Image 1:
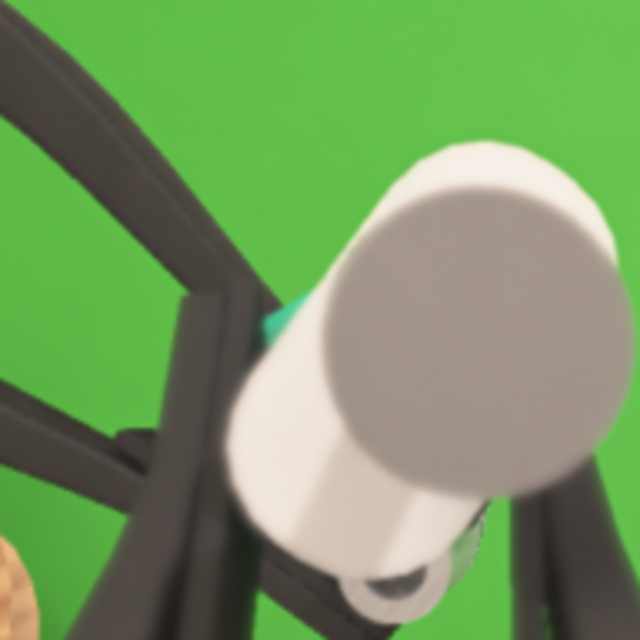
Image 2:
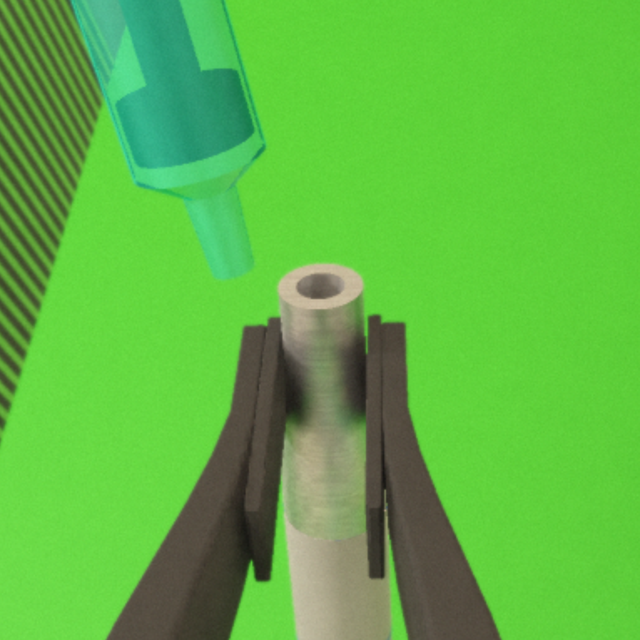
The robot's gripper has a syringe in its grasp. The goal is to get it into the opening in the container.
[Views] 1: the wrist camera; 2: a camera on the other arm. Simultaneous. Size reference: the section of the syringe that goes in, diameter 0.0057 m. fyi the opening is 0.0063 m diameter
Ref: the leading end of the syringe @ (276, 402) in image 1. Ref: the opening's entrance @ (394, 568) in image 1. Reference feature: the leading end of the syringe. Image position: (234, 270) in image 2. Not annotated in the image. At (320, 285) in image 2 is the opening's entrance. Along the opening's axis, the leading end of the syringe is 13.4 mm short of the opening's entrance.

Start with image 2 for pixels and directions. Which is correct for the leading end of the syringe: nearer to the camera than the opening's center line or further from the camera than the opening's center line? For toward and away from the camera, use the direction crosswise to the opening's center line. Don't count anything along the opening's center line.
Nearer
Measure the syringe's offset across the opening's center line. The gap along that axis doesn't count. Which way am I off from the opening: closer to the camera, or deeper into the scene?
Closer to the camera.
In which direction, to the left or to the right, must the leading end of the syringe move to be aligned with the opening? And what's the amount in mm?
Right, 9.7 mm
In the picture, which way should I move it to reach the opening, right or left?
right
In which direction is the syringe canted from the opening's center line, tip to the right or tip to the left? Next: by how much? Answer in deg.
Right, 10 degrees
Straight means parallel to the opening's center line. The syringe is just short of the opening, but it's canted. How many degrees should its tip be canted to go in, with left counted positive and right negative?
+10°
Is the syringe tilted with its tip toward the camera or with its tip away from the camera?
It's tilted 10° with its tip toward the camera.
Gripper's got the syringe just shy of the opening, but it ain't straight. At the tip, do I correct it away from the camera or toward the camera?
Away
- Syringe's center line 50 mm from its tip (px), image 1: (367, 375)
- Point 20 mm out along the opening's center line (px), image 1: (379, 594)
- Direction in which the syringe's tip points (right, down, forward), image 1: [-0.28, 0.10, 0.95]
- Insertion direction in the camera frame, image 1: [-0.05, 0.03, 1.00]
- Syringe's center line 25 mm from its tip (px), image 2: (161, 39)
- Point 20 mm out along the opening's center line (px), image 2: (310, 141)
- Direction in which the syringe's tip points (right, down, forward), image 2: [0.22, 0.88, 0.42]
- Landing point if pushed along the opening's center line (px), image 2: (246, 370)
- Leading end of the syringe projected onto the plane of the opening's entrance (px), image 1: (292, 397)
